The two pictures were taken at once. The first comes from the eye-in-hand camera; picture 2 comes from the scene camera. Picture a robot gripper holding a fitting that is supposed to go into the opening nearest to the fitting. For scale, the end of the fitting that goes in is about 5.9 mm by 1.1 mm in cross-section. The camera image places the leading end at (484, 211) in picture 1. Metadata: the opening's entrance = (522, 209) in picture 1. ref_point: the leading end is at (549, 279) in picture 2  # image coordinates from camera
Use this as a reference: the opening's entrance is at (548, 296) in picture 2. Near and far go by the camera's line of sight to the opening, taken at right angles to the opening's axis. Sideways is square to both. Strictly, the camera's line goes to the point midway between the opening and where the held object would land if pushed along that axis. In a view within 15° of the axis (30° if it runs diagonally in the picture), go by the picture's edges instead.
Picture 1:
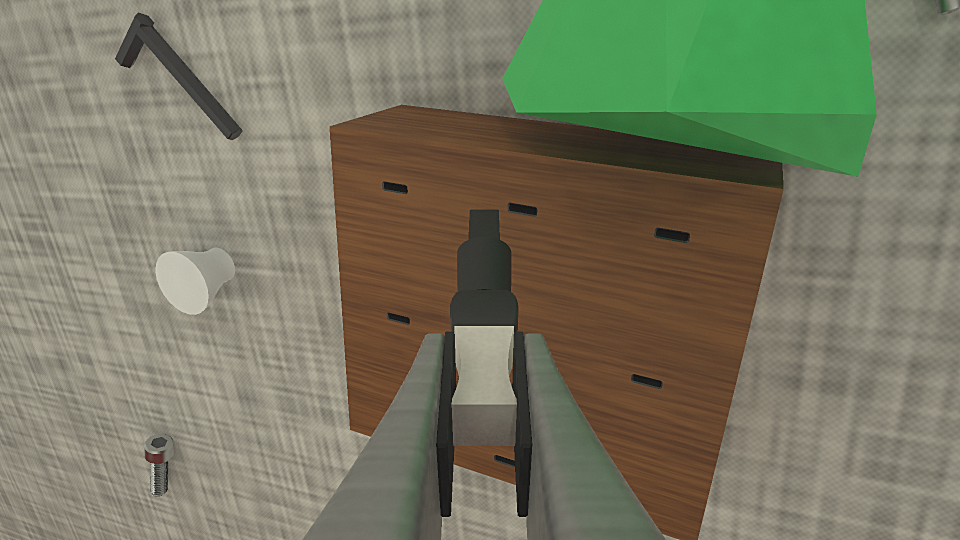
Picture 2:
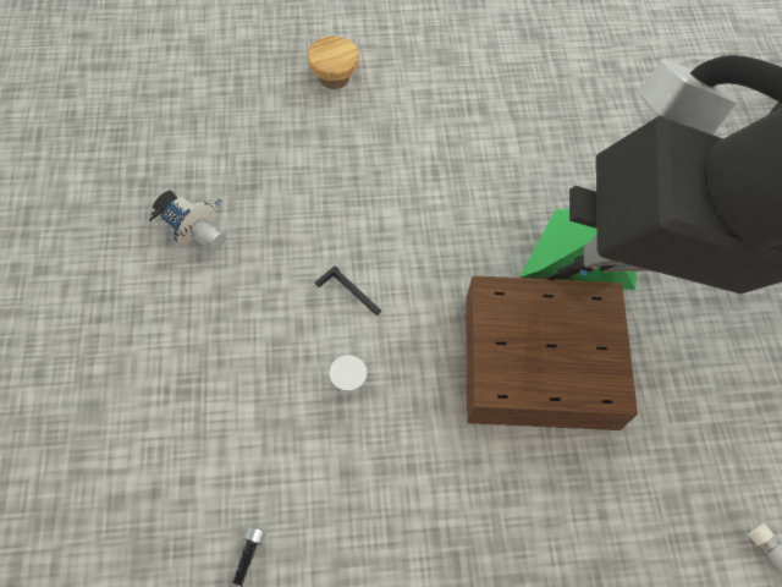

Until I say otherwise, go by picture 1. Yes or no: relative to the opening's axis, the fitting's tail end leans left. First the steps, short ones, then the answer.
Leading end at (484, 211)
50 mm back along its center line: (484, 389)
If it were straight, that would be at (340, 321)
The difference has a component of 127.5 px right
At about 6.63 px/mm, that's 127.5 / 6.63 = 19.2 mm
Its tail end leans asin(19.2 / 50) = 23° that way, so its leading end points left
Final answer: No

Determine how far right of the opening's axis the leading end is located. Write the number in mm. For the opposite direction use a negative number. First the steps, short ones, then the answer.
Leading end at (484, 211), opening at (522, 209)
Gap along the axis ≈ 15.9 mm
Pushed straight in, it lands at (511, 190)
Its miss has a component of 10.9 px left
Scale that way ≈ 4.2 px/mm
Offset = 10.9 / 4.2 = 2.6 mm
Final answer: -2.6

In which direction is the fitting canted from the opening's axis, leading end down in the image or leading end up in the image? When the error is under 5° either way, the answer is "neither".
Up

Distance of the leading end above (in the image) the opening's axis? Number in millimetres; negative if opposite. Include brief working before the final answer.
Leading end at (484, 211), opening at (522, 209)
Gap along the axis ≈ 15.9 mm
Pushed straight in, it lands at (511, 190)
Its miss has a component of 17.4 px up in the image
Scale that way ≈ 4.25 px/mm
Offset = 17.4 / 4.25 = 4.1 mm
Final answer: 4.1

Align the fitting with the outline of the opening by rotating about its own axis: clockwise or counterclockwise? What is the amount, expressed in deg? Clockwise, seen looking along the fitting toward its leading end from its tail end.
0°

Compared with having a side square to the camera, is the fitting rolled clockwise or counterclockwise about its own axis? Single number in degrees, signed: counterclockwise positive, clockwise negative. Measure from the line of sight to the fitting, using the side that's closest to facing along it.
0
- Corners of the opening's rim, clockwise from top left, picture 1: (508, 203), (536, 208), (535, 215), (508, 211)
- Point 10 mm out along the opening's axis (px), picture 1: (506, 223)
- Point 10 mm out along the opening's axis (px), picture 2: (551, 289)
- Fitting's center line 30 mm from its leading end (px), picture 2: (578, 266)
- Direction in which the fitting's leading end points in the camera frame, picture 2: [-0.42, 0.25, 0.87]
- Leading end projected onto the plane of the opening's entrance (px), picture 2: (543, 290)
